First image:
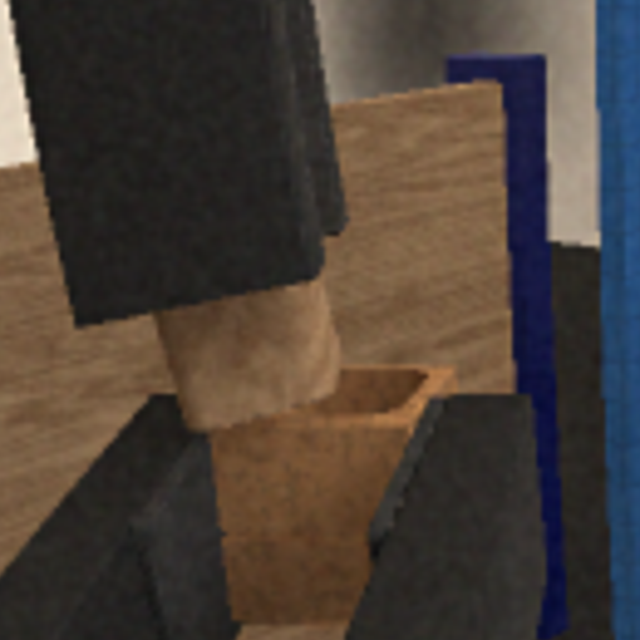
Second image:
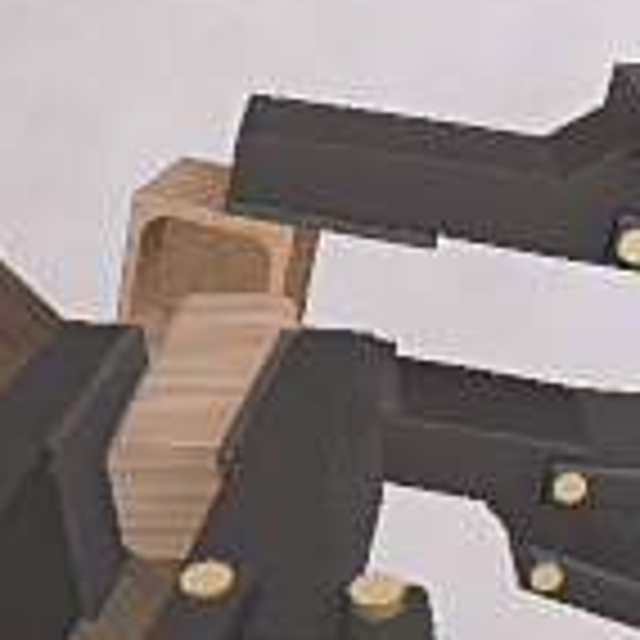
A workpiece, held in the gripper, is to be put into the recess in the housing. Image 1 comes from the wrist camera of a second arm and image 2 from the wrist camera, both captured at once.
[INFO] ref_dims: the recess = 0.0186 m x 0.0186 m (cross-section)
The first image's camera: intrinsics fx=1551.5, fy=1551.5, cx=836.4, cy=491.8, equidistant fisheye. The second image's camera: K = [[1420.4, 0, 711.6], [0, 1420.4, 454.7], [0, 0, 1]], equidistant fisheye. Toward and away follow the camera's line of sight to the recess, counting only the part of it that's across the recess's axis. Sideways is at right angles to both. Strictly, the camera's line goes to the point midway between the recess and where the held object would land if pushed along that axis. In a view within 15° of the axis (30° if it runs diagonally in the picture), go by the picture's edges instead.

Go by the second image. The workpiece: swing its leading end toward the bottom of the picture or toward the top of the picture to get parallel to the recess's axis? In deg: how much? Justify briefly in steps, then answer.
Leading end at [240, 347]
30 mm back along its center line: [189, 481]
If it were straight, that would be at [175, 438]
The difference has a component of 45.5 px toward the bottom of the picture
At about 8.12 px/mm, that's 45.5 / 8.12 = 5.6 mm
Its back end leans asin(5.6 / 30) = 11° that way, so its leading end points toward the top of the picture
Final answer: Down, 11°

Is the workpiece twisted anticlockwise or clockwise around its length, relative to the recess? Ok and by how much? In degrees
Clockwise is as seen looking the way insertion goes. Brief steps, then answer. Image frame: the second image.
Across its leading end, its midline runs from [181, 346] to [301, 348]
Matched to the recess, that would run from [181, 335] to [301, 359]
So it's rolled about 12° anticlockwise
Final answer: Anticlockwise, 12°

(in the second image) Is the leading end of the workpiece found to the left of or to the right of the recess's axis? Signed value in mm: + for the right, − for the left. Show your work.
Leading end at [240, 347], recess at [198, 291]
Gap along the axis ≈ 1.8 mm
Pushed straight in, it lands at [244, 342]
Its miss has a component of 39.1 px to the right
Scale that way ≈ 7.09 px/mm
Offset = 39.1 / 7.09 = 5.5 mm
Final answer: 5.5

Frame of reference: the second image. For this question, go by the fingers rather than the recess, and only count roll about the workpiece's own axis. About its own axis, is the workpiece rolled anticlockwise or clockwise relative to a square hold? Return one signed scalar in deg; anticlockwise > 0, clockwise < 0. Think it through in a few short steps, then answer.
Across its leading end, its midline runs from [181, 346] to [301, 348]
Square in the fingers, that would run from [181, 347] to [301, 347]
So it's rolled about 0°
Final answer: 0

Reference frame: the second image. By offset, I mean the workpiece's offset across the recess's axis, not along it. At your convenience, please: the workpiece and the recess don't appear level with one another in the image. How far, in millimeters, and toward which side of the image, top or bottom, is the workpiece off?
Toward the bottom, 7.4 mm

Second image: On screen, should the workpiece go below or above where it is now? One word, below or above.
above
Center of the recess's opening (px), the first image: [336, 391]
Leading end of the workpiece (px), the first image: [267, 394]
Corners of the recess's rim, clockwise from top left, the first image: [230, 415], [285, 369], [436, 369], [395, 416]
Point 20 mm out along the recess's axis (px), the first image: [324, 212]
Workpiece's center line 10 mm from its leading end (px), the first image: [242, 306]
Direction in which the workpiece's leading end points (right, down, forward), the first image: [0.15, 0.90, 0.40]
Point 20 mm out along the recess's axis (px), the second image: [152, 342]
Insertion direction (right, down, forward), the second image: [-0.05, -0.41, 0.91]
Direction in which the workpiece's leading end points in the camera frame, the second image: [-0.07, -0.57, 0.82]
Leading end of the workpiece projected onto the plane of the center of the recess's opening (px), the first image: [268, 410]

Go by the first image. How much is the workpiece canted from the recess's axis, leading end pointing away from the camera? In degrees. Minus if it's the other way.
1

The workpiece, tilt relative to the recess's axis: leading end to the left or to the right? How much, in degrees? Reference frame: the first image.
Right, 11°

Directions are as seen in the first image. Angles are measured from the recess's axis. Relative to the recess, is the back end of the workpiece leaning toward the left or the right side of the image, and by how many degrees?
Toward the left side, 11 degrees
